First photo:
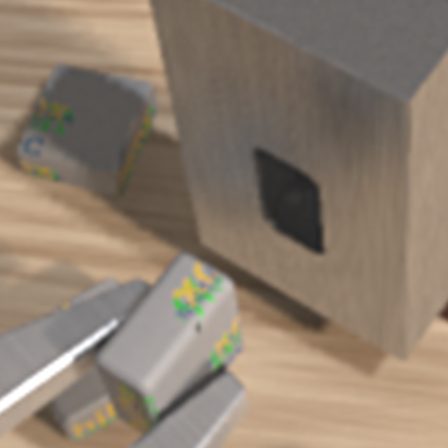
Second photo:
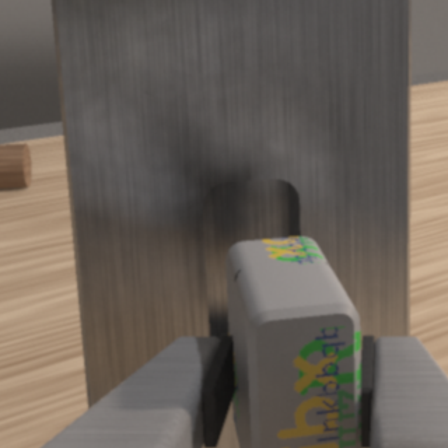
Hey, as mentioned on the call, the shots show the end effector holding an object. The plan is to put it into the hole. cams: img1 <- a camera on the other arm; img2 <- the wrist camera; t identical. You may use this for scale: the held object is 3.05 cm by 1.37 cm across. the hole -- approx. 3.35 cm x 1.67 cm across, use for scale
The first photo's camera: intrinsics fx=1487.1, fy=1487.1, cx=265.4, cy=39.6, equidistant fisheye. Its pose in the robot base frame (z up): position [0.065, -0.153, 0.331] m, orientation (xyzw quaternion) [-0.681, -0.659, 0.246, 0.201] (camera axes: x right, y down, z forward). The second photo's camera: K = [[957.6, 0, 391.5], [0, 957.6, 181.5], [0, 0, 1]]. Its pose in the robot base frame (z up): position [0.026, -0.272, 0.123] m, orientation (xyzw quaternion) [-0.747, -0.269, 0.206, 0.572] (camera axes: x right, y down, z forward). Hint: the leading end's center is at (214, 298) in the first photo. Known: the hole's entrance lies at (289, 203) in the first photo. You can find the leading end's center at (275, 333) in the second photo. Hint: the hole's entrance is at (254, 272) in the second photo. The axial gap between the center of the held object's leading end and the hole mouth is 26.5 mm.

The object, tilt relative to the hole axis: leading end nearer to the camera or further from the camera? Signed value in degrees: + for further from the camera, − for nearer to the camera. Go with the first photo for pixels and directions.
0

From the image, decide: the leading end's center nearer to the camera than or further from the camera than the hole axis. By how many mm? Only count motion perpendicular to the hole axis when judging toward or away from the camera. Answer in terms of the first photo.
Further, 0.2 mm
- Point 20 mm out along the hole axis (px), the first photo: (233, 274)
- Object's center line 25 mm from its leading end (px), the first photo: (140, 393)
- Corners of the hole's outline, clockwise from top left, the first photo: (251, 142), (319, 180), (326, 260), (263, 224)
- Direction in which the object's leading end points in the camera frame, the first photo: [0.57, -0.68, 0.46]
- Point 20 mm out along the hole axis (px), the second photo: (269, 316)
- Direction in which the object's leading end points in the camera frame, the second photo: [-0.26, -0.25, 0.93]
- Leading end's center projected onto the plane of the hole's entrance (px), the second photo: (254, 273)
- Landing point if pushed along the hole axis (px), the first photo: (289, 203)
